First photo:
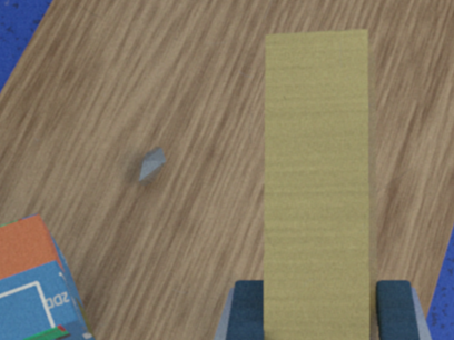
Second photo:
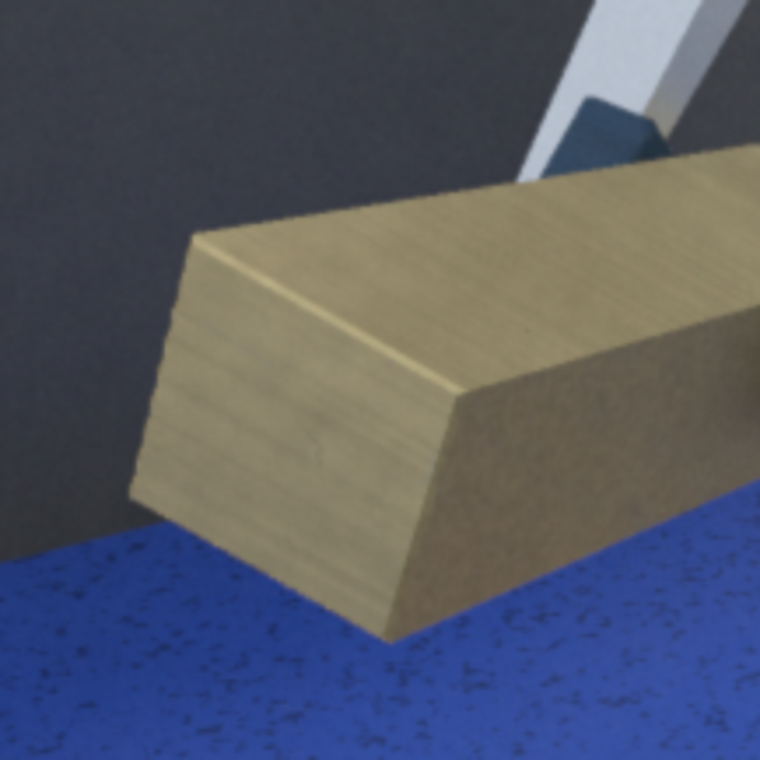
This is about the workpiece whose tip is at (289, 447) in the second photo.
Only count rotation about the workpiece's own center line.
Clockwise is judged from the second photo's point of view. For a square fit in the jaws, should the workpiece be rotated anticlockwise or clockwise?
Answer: Anticlockwise
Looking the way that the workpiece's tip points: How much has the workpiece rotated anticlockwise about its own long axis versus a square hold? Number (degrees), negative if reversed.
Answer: 9
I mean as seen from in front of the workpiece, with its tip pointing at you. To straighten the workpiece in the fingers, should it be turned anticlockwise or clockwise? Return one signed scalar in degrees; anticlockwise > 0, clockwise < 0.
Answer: 9
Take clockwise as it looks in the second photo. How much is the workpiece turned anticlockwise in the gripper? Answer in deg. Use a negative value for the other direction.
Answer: -9
